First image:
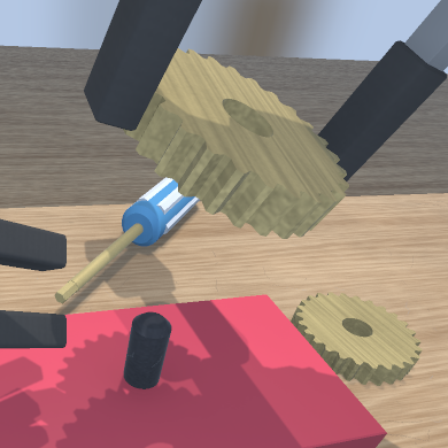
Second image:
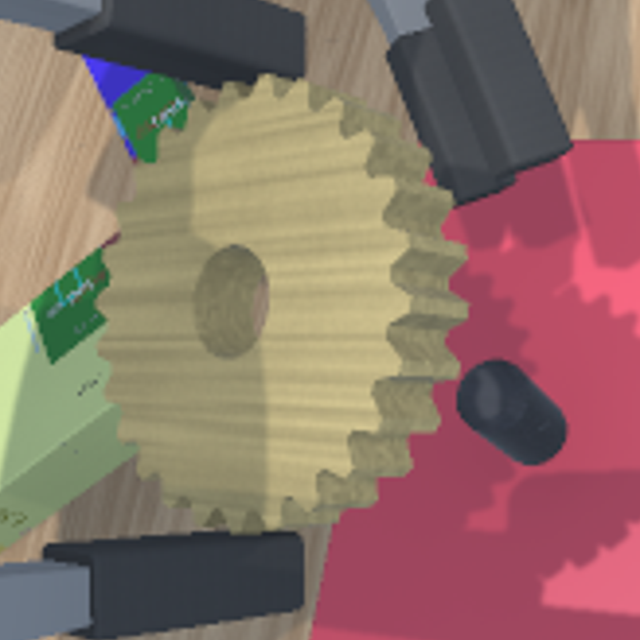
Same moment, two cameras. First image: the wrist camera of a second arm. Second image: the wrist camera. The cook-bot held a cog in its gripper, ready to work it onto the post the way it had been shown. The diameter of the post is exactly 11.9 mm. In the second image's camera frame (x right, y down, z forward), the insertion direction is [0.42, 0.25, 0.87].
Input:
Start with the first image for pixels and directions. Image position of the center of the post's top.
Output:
(153, 320)
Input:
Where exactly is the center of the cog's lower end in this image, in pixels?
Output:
(221, 155)
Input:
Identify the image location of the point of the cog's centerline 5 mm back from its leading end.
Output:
(235, 135)
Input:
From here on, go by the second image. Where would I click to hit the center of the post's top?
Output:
(488, 392)
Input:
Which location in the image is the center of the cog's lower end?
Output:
(289, 308)
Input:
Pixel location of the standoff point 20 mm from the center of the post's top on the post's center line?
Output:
(439, 350)
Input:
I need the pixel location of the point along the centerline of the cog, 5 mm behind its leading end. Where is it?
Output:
(257, 304)
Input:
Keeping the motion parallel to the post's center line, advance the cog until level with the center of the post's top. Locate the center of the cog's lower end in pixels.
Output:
(449, 422)
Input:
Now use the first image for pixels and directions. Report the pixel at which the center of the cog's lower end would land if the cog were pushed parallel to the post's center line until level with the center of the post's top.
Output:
(176, 330)
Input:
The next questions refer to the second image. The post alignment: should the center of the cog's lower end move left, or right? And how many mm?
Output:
Right, 6 mm
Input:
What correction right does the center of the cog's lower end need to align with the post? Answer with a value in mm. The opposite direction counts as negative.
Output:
6
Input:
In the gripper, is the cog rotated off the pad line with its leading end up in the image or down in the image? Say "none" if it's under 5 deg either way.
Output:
none
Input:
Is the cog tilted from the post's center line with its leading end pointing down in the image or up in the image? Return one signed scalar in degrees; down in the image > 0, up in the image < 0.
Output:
-12
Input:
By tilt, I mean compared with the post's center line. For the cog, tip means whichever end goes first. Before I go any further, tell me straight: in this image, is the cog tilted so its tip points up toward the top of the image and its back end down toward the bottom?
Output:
Yes
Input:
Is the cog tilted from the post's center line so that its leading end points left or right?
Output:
Right
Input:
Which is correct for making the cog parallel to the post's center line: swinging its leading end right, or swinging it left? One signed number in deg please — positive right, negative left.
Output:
-17
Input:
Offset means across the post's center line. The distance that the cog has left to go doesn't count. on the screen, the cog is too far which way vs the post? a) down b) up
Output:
a
